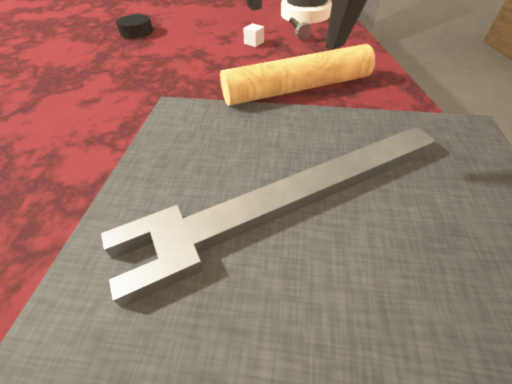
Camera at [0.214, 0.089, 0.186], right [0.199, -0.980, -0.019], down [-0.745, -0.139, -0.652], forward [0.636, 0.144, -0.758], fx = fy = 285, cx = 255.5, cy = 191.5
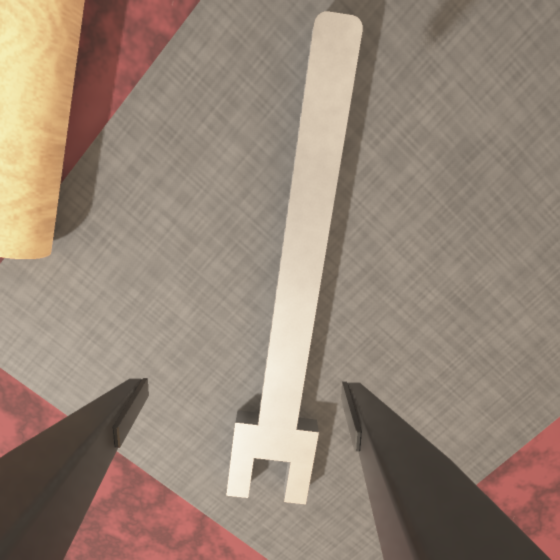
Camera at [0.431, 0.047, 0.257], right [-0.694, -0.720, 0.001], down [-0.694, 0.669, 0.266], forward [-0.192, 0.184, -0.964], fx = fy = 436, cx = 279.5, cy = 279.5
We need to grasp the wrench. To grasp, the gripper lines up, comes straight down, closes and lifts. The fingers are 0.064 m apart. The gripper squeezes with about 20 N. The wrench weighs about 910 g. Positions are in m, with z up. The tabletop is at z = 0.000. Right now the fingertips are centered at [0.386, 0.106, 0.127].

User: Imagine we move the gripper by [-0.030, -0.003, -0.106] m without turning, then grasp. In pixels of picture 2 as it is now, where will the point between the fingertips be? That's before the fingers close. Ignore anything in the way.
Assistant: [299, 325]

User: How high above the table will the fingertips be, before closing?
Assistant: 0.020 m

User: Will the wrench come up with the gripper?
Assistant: No.

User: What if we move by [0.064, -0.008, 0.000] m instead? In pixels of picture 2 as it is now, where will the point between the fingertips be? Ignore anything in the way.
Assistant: [112, 235]

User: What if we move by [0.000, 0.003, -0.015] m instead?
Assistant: [243, 371]

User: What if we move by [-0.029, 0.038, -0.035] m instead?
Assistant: [237, 444]

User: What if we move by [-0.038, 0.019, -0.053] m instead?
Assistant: [282, 408]

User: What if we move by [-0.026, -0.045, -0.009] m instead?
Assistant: [394, 343]

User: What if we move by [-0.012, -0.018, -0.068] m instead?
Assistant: [299, 309]

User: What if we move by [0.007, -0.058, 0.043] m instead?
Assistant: [403, 297]

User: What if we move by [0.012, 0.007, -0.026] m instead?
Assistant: [214, 345]
